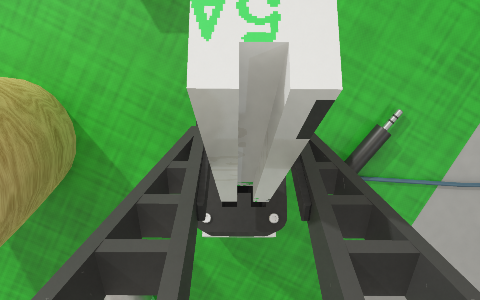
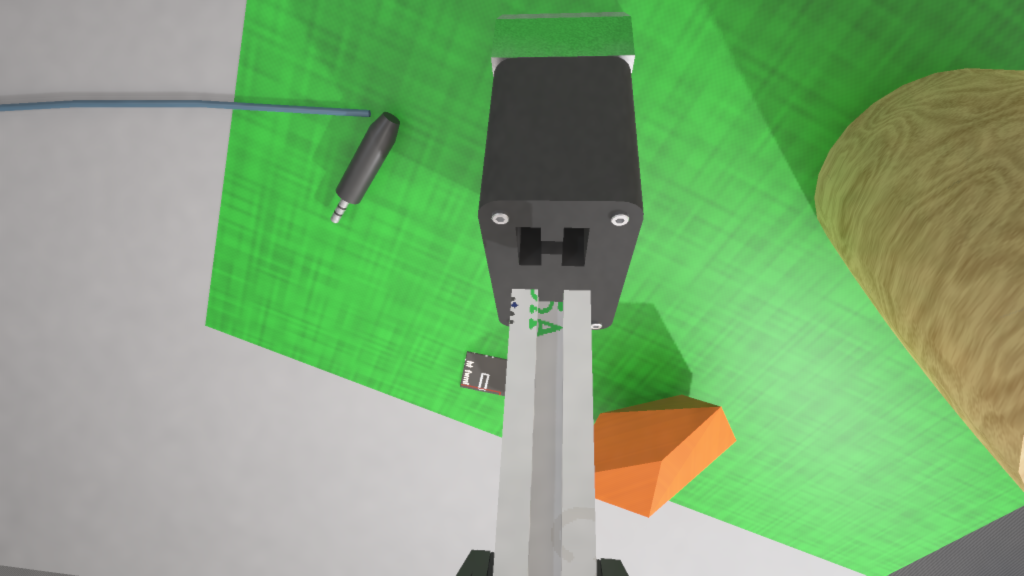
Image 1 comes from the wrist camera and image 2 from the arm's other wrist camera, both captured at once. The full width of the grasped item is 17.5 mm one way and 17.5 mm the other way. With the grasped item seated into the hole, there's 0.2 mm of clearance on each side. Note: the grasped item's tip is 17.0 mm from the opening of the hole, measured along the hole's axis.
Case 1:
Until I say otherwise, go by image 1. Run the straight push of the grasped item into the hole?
Yes. It's lined up and straight, so slide it straight in.
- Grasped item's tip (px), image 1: [245, 178]
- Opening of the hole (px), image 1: [244, 185]
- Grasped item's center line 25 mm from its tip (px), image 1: [246, 163]
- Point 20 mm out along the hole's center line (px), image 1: [245, 176]
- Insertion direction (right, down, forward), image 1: [-0.01, 0.25, 0.97]
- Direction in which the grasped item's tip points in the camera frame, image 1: [-0.01, 0.25, 0.97]
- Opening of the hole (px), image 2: [551, 247]
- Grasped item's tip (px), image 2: [550, 307]
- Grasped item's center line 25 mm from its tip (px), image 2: [548, 411]
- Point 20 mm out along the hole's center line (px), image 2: [550, 318]
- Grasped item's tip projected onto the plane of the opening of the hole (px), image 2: [551, 247]
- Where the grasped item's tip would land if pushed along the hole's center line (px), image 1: [244, 185]
